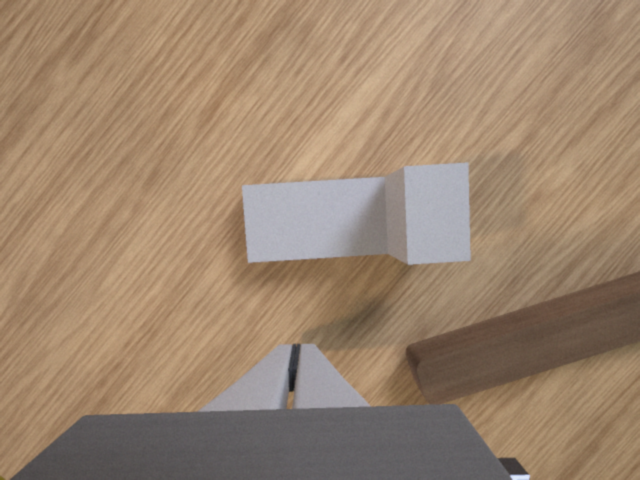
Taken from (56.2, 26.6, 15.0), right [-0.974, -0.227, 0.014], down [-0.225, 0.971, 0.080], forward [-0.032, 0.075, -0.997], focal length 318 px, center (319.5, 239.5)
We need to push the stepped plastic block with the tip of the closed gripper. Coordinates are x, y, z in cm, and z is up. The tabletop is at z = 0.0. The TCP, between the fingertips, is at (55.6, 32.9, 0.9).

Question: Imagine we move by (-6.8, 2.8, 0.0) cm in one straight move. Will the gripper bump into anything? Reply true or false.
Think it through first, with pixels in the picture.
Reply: Path of the gripper's tip: (296, 353) to (425, 440)
Height above the table: 0.9 cm to 0.9 cm
Nothing is in the way.
Answer: false

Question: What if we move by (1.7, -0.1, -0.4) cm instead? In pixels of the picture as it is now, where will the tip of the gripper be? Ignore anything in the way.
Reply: (262, 339)
